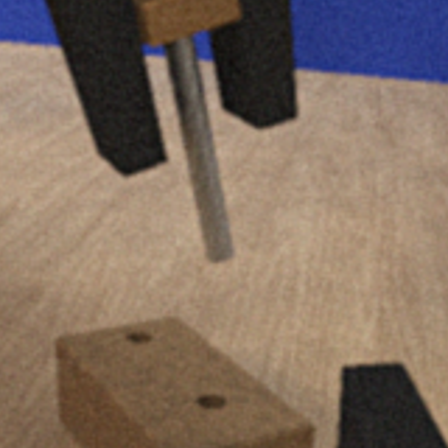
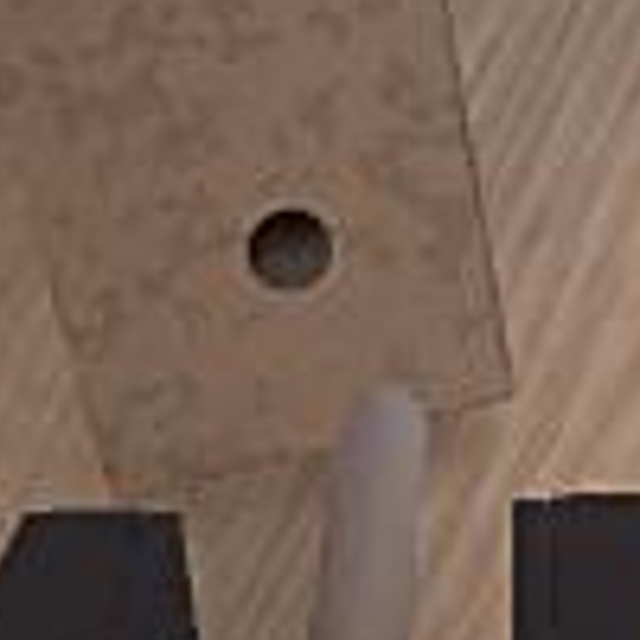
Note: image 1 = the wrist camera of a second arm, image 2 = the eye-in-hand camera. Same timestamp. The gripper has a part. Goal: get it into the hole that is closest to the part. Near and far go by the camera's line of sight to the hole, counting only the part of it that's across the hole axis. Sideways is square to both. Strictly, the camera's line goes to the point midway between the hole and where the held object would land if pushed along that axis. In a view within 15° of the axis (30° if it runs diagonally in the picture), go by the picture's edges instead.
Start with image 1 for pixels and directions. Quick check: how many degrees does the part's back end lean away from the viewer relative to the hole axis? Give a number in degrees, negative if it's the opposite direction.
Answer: -9

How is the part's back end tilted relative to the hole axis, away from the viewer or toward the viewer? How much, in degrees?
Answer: toward, 9°

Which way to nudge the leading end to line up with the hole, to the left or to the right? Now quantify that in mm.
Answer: right, 0.2 mm

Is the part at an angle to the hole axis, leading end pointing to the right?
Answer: yes

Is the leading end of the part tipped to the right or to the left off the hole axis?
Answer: right
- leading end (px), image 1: x=220, y=256
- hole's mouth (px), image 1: x=211, y=401
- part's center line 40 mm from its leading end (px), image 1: x=181, y=57
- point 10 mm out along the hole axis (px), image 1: x=214, y=362
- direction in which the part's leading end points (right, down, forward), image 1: [0.17, 0.77, 0.62]
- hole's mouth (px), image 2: x=290, y=250
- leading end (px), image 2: x=383, y=425
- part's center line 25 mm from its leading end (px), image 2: x=359, y=625
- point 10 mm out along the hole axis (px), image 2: x=314, y=294
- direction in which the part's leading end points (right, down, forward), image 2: [-0.02, -0.54, 0.84]
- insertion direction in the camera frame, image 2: [-0.29, -0.48, 0.83]
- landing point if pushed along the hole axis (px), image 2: x=287, y=250
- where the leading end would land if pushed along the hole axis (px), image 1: x=210, y=401

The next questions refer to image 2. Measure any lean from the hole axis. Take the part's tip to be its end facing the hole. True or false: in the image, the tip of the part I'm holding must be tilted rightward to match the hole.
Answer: False

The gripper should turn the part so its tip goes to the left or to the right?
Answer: So the tip goes to the left.
